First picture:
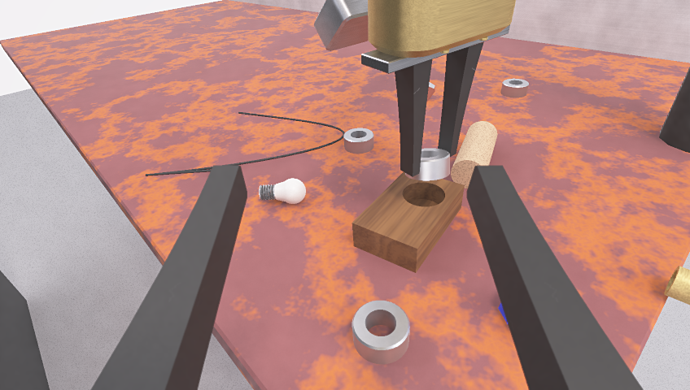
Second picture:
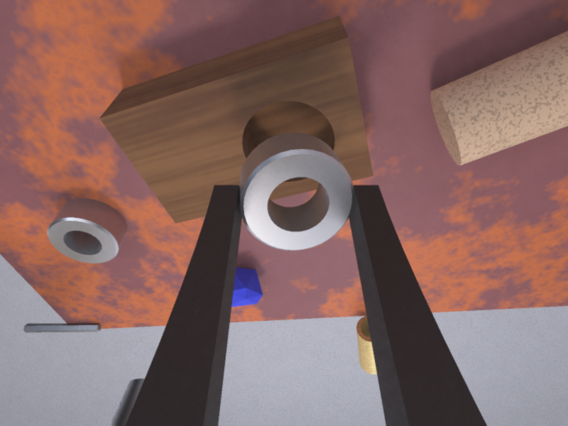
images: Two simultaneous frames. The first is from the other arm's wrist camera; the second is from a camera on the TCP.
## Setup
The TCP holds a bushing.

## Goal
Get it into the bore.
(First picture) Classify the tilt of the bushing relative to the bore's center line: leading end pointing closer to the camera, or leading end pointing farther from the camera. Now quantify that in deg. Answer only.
13° closer
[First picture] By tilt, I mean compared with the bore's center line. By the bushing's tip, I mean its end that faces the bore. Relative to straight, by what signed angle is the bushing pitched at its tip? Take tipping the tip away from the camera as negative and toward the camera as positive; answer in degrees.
+13°
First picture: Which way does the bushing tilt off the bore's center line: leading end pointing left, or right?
right
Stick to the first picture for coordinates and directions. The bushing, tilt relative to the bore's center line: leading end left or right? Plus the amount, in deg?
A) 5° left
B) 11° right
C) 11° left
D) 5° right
D
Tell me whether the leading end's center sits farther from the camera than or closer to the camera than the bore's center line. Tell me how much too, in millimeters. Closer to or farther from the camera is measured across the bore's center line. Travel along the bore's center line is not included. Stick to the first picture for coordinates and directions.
0.4 mm closer
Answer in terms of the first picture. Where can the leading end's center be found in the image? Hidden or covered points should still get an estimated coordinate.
[427, 172]
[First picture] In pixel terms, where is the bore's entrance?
[423, 194]
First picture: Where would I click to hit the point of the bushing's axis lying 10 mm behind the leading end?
[427, 160]
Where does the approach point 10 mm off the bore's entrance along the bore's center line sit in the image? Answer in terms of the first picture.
[424, 183]
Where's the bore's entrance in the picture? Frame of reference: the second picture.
[288, 144]
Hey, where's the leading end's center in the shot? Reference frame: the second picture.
[291, 182]
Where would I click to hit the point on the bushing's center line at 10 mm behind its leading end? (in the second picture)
[296, 197]
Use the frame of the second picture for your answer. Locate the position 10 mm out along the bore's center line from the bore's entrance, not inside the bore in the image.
[288, 161]
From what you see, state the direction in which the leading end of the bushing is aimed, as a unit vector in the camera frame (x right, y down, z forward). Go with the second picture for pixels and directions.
[-0.12, -0.51, 0.85]
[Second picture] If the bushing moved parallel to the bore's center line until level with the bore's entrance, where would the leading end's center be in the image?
[290, 148]
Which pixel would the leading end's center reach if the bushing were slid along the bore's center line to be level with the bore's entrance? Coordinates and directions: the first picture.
[425, 194]
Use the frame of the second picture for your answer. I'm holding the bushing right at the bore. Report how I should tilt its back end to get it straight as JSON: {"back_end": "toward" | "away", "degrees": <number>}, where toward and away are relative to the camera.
{"back_end": "away", "degrees": 12}
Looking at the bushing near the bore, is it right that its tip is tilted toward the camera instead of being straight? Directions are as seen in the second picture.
No
